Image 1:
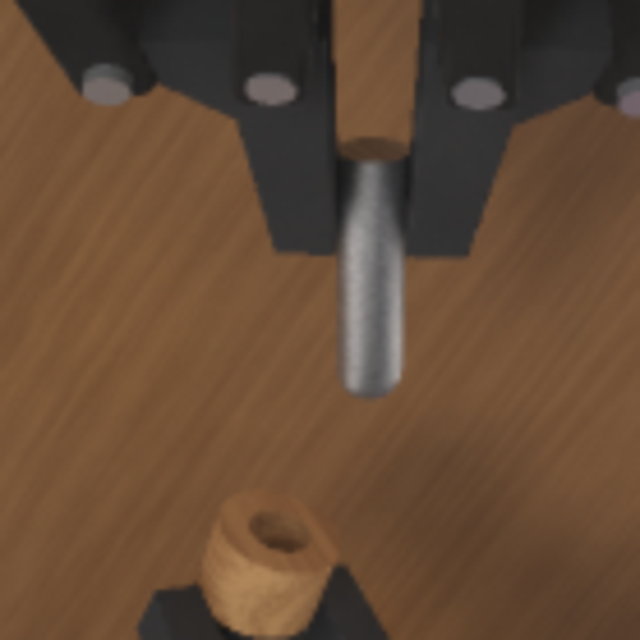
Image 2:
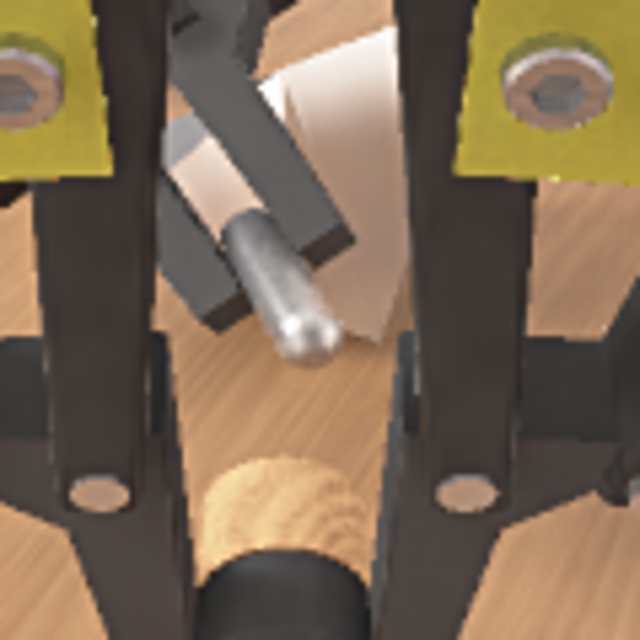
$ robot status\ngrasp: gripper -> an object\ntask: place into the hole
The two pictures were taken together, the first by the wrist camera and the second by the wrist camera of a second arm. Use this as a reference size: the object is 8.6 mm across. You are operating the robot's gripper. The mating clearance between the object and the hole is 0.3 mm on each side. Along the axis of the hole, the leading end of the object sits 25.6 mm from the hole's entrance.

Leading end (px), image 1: [368, 394]
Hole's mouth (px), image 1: [279, 530]
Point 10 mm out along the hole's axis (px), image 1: [299, 477]
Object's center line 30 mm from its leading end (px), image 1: [373, 183]
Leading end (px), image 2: [319, 353]
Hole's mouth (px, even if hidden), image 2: [283, 514]
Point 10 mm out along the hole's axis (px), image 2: [283, 452]
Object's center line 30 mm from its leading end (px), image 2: [258, 248]
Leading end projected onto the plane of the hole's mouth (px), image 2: [322, 501]
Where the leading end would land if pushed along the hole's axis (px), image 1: [311, 537]

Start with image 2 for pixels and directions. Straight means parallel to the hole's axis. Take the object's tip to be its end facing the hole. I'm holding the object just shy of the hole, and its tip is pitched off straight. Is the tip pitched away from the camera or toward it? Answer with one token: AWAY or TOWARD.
TOWARD

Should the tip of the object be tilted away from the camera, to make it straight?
Yes

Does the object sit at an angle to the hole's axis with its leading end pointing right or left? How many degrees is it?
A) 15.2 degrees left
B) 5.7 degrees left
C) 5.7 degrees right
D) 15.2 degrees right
D

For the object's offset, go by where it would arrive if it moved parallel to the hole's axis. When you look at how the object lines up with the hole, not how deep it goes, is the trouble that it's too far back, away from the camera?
No
